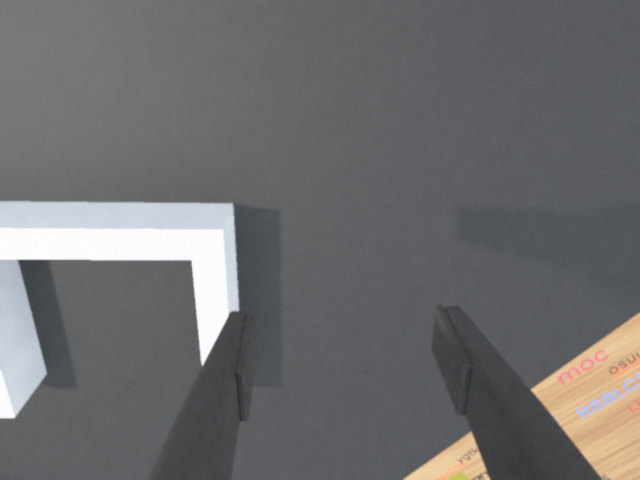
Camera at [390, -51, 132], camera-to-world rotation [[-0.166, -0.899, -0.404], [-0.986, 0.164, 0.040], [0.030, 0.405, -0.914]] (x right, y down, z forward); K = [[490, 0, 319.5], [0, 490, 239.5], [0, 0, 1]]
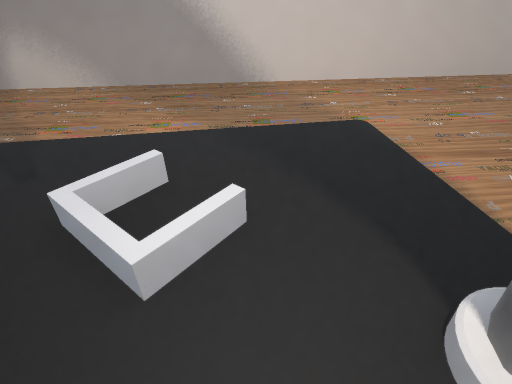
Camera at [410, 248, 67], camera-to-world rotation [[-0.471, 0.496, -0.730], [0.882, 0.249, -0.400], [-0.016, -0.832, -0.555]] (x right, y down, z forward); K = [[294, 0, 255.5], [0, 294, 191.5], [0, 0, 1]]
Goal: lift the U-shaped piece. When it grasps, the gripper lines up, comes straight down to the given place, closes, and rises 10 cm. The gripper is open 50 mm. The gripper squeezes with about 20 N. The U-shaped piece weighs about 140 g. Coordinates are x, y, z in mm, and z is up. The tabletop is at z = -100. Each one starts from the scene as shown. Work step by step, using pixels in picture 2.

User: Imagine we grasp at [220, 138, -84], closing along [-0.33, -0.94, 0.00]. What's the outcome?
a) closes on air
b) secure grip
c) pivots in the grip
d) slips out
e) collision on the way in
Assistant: Open fingertips: [233, 186] and [269, 208]
Their height above the table: 16 mm
Way in: clear.
Between the pads: nothing. They close 6 mm to the side of it.
Answer: a

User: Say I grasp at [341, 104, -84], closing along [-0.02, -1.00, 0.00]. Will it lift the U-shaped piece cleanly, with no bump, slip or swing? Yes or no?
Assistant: Open fingertips: [90, 263] and [142, 292]
Their height above the table: 16 mm
Way in: clear.
The fingers overlap it by 18 mm from their tips.
They only catch its edge, so the first finger pushes it aside.
Answer: No

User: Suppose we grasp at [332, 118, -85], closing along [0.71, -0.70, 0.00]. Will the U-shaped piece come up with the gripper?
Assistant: Open fingertips: [101, 285] and [180, 267]
Their height above the table: 15 mm
Way in: clear.
The fingers overlap it by 20 mm from their tips.
They meet a corner or a slope.
That's too steep for friction to hold.
Answer: No
